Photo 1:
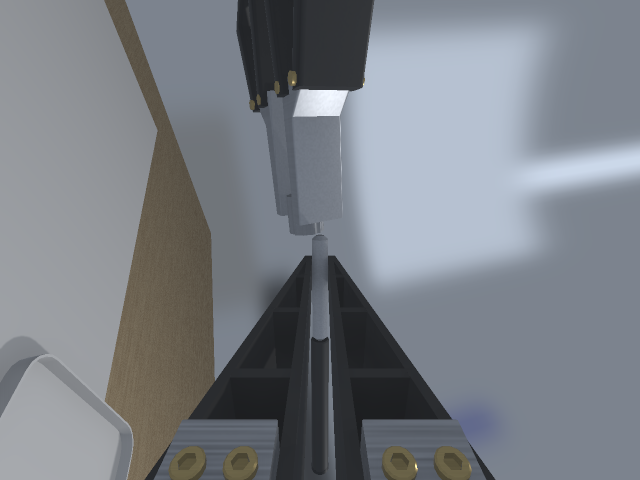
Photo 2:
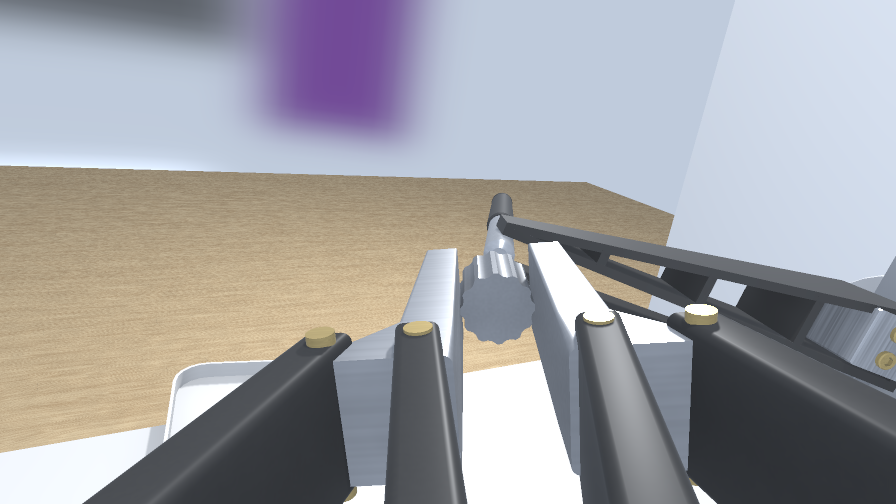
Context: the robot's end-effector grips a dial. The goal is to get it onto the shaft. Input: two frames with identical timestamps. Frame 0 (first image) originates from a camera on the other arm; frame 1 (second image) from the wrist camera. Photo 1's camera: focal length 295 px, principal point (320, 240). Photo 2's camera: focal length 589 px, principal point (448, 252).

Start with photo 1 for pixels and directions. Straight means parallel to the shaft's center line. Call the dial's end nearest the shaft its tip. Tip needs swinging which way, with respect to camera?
Toward the camera.

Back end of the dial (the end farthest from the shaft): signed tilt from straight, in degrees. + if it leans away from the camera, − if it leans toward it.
-6°

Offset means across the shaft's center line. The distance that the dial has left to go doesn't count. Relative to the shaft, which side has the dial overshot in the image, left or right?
Left

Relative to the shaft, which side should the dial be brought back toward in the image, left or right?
Right

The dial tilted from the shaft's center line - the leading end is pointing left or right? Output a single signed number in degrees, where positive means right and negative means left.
4

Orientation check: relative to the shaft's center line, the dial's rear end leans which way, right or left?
left

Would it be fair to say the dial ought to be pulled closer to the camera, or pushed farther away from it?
pushed
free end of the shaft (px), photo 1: (320, 235)
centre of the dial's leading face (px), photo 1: (306, 230)
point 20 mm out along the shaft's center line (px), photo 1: (320, 195)
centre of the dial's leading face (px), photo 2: (493, 283)
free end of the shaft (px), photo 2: (498, 256)
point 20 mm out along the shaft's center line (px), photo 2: (498, 272)
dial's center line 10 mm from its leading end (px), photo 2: (495, 296)
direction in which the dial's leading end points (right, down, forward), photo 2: [0.03, -0.28, 0.96]
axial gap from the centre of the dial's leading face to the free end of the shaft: 2.6 mm
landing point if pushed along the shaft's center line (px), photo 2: (493, 280)
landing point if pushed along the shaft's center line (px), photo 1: (306, 235)

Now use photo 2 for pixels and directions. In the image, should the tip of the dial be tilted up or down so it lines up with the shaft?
down

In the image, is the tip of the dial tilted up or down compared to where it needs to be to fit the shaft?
up

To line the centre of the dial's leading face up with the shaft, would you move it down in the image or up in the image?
up

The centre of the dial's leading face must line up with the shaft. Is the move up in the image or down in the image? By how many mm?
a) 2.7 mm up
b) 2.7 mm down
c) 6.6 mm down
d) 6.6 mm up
d

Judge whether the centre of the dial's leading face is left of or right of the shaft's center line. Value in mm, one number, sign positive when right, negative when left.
-1.2

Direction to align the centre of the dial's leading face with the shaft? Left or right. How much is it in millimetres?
1.2 mm right
